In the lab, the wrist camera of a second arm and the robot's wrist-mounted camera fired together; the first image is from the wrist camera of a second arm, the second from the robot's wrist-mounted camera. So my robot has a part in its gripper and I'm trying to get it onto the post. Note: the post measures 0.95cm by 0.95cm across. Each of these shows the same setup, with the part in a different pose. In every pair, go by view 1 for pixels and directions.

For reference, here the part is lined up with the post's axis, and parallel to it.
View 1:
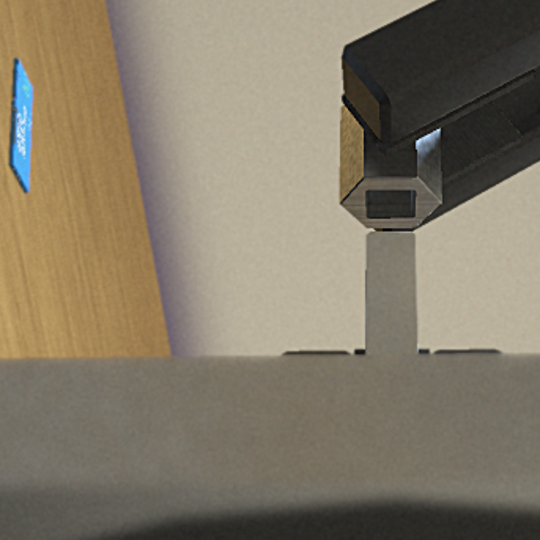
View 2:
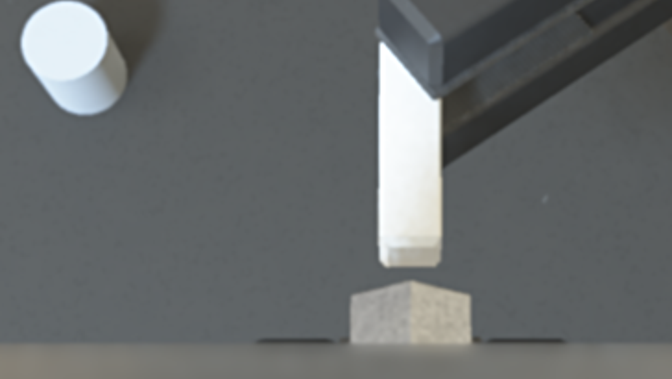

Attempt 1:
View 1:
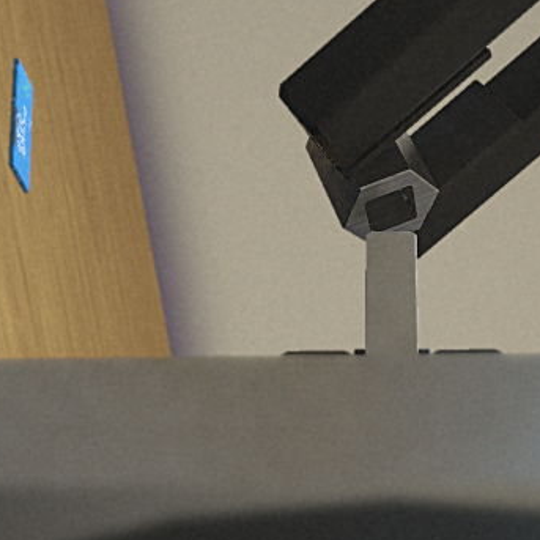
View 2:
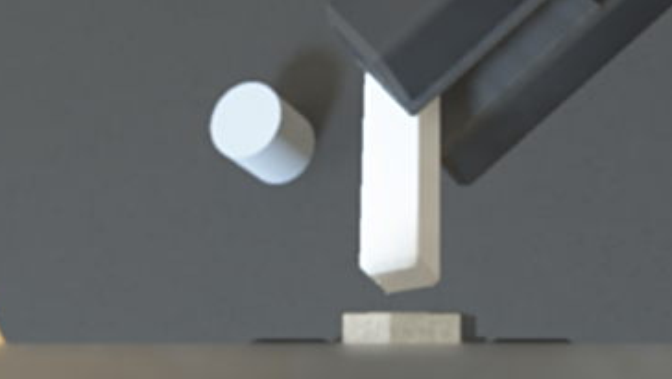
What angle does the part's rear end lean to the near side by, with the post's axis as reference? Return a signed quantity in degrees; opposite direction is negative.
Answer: -9
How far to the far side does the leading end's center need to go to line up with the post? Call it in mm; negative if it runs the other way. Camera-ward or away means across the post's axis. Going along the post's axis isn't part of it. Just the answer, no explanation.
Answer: +1.8
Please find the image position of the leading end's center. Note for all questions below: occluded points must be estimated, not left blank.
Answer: (391, 210)
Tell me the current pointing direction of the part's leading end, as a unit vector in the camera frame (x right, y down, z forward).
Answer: [0.35, 0.79, -0.50]
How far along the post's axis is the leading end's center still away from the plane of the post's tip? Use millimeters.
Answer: 5.9 mm

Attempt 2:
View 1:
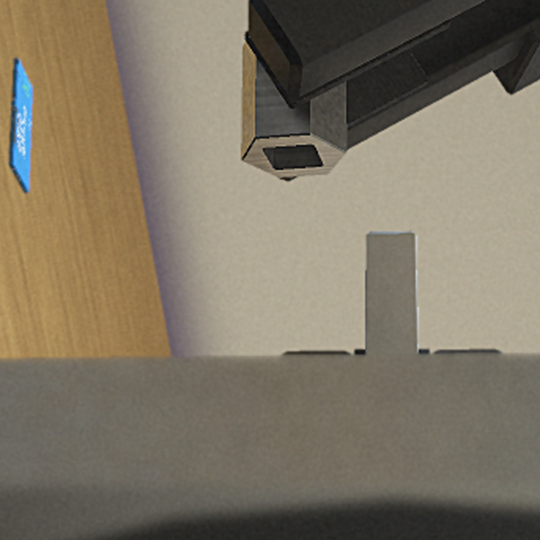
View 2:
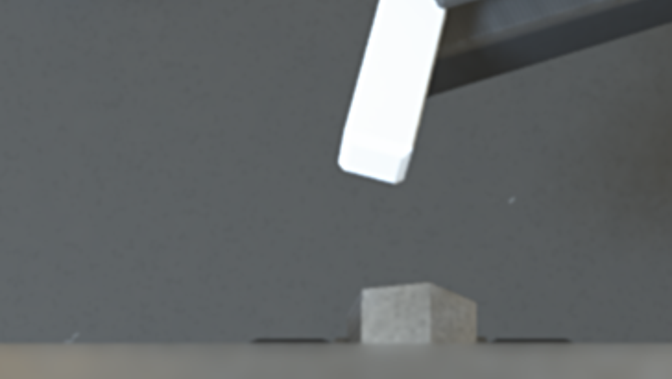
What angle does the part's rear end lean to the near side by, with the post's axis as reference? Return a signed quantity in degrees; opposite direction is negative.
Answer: +12
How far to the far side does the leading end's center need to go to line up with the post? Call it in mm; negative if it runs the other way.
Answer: +9.8
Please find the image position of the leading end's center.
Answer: (293, 157)
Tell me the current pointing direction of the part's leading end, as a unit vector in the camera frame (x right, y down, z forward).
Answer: [0.02, 0.98, -0.19]
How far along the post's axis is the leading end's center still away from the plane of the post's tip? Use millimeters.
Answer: 11.8 mm

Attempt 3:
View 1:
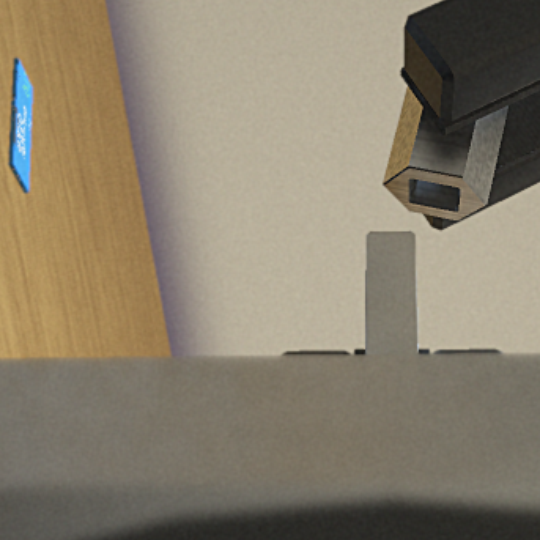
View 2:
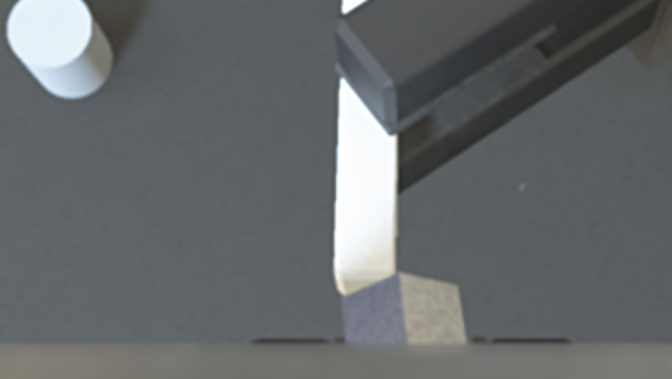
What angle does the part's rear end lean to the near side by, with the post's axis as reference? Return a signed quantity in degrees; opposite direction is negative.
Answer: +7
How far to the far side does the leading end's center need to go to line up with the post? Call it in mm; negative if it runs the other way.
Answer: +5.6
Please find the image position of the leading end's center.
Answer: (434, 195)
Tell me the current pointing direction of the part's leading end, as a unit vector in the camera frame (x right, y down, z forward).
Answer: [-0.22, 0.94, -0.27]
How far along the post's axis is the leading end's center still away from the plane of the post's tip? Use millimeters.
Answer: 6.4 mm

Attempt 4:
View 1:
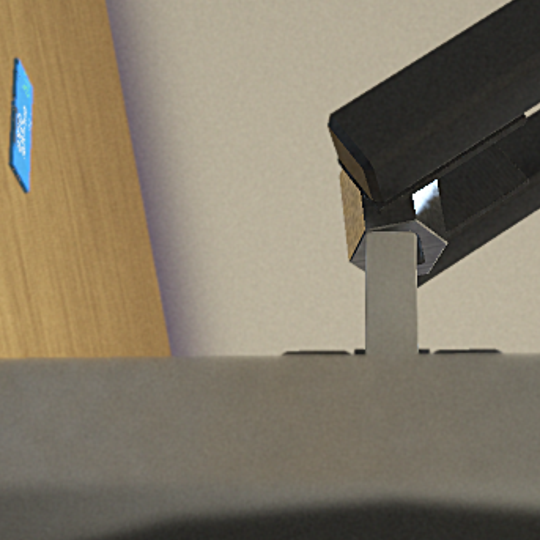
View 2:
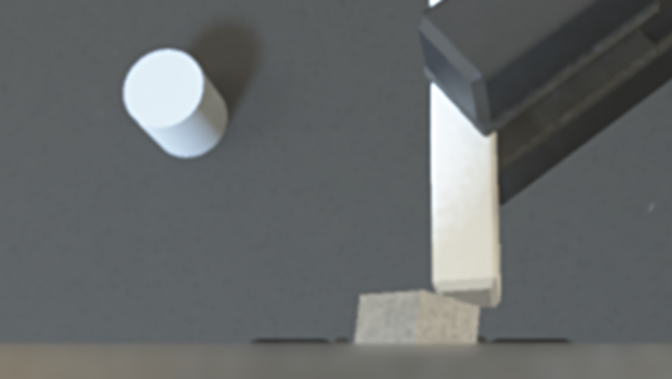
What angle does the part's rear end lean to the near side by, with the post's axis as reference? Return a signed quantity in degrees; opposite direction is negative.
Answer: -7
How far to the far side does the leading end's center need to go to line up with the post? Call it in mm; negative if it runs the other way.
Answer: -7.2
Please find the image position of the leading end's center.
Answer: (398, 253)
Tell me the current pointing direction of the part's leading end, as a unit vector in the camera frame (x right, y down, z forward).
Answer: [0.10, 0.86, -0.50]
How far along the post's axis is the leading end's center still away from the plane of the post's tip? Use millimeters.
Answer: 1.7 mm
